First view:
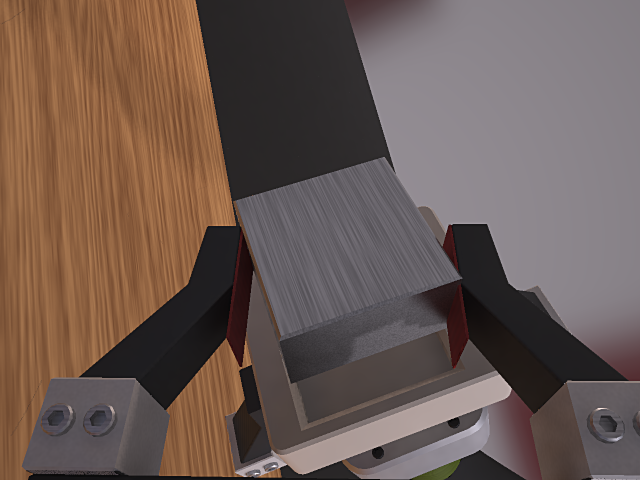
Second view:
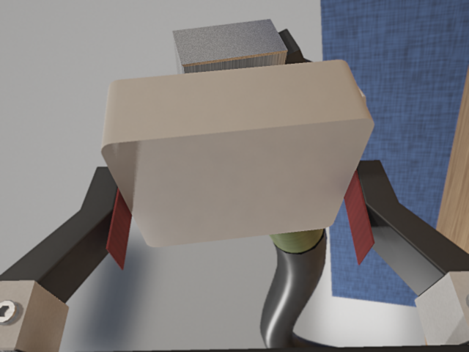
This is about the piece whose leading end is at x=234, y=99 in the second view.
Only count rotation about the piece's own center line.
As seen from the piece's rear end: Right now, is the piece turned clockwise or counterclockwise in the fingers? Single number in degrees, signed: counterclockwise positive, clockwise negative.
21
